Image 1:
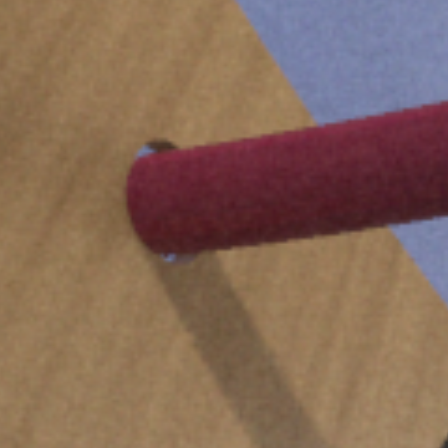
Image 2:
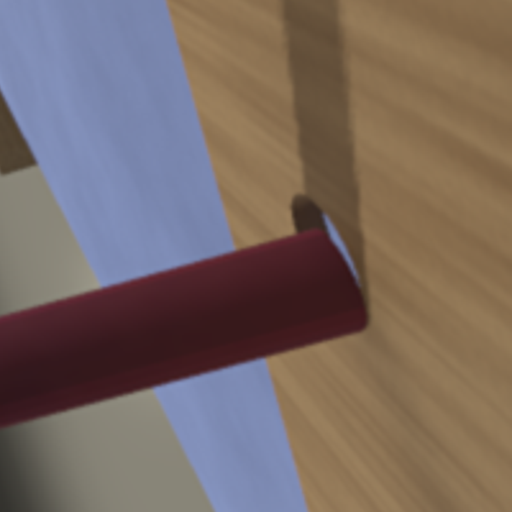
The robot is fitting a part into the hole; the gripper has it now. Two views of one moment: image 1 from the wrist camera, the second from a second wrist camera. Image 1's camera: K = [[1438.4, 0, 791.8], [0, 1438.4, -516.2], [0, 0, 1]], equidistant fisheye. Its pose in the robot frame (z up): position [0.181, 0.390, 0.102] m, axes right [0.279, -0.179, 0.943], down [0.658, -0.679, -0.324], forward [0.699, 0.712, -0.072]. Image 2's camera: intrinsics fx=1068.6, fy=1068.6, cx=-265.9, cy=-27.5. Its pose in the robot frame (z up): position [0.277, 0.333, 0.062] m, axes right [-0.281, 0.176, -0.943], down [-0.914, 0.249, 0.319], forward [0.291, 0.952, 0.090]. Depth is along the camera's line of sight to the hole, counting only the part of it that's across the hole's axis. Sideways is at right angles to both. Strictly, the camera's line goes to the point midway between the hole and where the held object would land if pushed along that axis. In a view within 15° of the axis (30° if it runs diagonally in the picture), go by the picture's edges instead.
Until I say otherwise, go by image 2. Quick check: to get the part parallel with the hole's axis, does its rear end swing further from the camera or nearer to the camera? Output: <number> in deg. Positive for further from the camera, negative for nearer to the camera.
0.7
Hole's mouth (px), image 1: (171, 201)
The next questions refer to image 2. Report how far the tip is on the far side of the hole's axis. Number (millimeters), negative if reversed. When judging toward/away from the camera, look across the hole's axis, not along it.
-0.7
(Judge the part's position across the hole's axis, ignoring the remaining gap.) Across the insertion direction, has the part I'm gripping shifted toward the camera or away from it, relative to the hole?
It has shifted toward the camera.
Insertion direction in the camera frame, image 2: [0.94, -0.32, -0.09]
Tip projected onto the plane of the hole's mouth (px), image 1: (155, 205)
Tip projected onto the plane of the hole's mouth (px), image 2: (340, 278)
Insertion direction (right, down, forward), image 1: [-0.94, 0.32, 0.07]
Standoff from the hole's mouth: 0.2 mm
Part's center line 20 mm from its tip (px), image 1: (385, 170)
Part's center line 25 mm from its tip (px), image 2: (25, 364)
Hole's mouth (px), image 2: (324, 254)
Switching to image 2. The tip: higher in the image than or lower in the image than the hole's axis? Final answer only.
Lower
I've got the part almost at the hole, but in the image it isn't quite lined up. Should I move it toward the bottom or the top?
top
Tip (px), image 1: (158, 205)
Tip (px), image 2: (336, 279)
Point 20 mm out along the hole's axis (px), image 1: (392, 162)
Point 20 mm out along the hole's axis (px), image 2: (79, 326)
